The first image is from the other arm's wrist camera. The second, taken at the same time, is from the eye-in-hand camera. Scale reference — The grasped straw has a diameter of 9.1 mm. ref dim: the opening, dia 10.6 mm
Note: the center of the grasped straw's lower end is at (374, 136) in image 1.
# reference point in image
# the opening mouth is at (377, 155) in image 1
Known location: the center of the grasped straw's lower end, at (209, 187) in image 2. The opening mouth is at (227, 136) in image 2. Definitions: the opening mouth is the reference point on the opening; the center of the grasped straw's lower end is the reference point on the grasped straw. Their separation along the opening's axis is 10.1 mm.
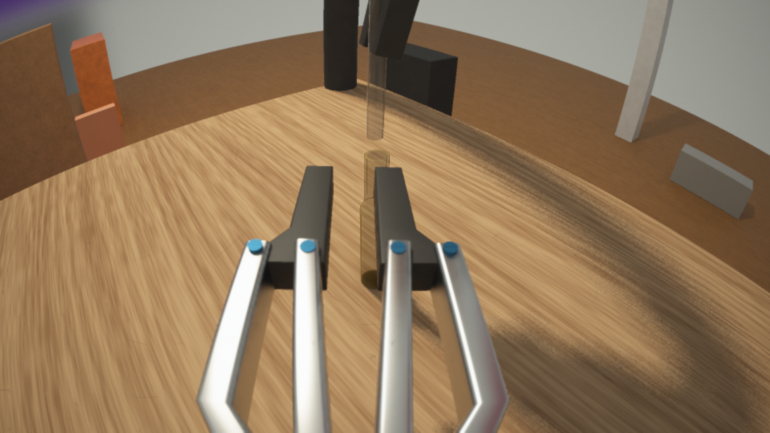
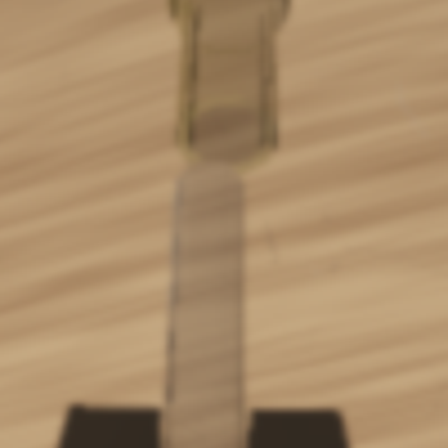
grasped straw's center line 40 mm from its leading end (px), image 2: (204, 417)
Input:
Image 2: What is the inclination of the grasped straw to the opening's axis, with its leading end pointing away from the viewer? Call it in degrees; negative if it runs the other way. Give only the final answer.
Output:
0
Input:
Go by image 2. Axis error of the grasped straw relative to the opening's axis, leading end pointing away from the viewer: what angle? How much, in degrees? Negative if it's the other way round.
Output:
0
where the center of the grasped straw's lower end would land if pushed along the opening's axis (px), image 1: (374, 153)
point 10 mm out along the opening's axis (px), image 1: (377, 138)
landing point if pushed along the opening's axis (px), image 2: (210, 140)
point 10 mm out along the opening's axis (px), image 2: (226, 182)
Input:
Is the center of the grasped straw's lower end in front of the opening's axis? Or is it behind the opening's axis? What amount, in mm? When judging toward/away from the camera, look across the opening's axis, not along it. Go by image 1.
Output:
behind, 1.9 mm
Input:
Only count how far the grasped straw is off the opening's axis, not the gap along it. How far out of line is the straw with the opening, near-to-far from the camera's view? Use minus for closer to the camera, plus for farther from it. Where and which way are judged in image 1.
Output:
+1.9 mm
